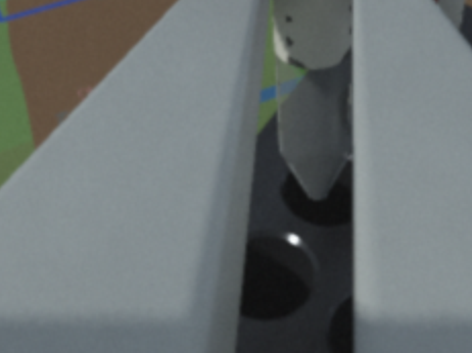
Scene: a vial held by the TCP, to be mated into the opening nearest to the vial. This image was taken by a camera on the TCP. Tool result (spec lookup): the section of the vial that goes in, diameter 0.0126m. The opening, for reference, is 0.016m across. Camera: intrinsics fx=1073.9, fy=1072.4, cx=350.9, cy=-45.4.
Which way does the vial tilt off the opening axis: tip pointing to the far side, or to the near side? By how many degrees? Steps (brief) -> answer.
If it were straight, the vial would be seen about 37° from end-on
It's seen about 46° from end-on
Its back end leans 46 - 37 = 9° to the far side, so its tip points to the near side
=> near side, 9°
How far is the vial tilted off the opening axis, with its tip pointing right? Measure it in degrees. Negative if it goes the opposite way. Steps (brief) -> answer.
Tip at x=317, y=193
30 mm back along its center line: x=314, y=58
If it were straight, that would be at x=324, y=76
The difference has a component of 11.5 px left
At about 6.24 px/mm, that's 11.5 / 6.24 = 1.8 mm
Its back end leans asin(1.8 / 30) = 3° that way, so its tip points right
=> 3
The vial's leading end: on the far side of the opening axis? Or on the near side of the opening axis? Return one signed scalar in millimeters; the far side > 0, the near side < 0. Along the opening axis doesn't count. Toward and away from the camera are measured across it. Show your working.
Tip at x=317, y=193, opening at x=328, y=186
Gap along the axis ≈ 2.2 mm
Pushed straight in, it lands at x=316, y=201
Its miss has a component of 15.6 px to the near side
Scale that way ≈ 4.54 px/mm
Offset = 15.6 / 4.54 = 3.4 mm
=> -3.4
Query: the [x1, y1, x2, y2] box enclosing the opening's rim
[284, 152, 372, 223]
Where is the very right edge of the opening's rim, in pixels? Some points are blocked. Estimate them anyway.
x=372, y=189
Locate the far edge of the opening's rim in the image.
x=330, y=152
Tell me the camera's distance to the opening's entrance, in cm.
19.8 cm
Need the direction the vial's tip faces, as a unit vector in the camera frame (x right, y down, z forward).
[0.00, 0.85, 0.53]
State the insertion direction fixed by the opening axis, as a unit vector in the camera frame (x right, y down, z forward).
[-0.06, 0.77, 0.64]
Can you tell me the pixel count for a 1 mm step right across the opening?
5.5
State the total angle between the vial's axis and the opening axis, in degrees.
9°
